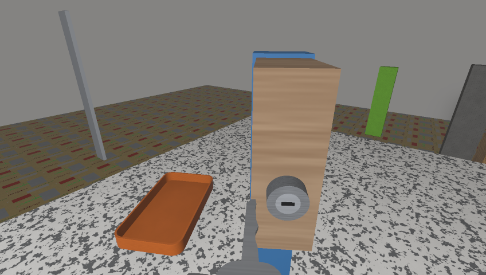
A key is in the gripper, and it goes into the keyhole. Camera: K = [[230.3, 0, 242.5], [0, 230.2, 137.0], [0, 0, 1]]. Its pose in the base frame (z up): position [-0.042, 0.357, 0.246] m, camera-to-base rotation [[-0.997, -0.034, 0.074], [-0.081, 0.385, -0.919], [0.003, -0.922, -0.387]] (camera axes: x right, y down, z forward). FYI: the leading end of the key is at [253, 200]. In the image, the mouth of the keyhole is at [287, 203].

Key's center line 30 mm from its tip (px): [250, 254]
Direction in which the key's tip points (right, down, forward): [0.07, -0.38, 0.92]
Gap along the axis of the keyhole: 3 mm
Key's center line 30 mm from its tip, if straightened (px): [250, 254]
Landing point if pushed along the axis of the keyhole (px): [253, 196]
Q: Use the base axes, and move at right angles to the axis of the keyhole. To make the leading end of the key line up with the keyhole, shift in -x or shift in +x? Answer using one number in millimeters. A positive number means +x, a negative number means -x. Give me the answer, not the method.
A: -17
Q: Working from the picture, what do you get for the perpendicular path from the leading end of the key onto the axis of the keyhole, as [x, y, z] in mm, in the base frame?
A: [-16.8, -0.1, -3.4]
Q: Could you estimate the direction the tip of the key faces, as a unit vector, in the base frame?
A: [0.01, -1.00, 0.00]
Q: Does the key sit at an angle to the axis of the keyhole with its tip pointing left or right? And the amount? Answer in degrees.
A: 0°
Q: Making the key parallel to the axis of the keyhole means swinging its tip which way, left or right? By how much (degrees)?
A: 0°
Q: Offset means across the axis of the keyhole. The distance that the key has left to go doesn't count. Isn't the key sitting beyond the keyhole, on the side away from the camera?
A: No
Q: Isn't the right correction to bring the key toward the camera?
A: No
